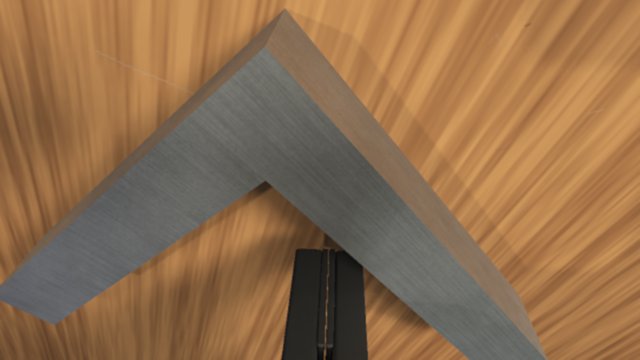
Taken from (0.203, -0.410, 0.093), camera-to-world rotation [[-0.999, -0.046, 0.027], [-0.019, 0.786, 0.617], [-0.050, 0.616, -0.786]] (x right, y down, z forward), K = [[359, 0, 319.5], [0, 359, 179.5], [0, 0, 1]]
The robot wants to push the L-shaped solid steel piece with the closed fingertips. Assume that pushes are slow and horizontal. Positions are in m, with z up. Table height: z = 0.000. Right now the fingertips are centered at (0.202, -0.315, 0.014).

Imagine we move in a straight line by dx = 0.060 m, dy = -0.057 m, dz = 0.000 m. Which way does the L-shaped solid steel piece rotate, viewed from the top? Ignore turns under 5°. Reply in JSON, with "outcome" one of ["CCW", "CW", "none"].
{"outcome": "none"}

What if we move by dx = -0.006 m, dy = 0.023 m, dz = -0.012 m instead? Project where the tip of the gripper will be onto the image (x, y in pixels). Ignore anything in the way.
(341, 272)

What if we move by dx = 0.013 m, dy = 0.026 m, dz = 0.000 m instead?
(291, 302)

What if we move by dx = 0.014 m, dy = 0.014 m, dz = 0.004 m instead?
(288, 292)
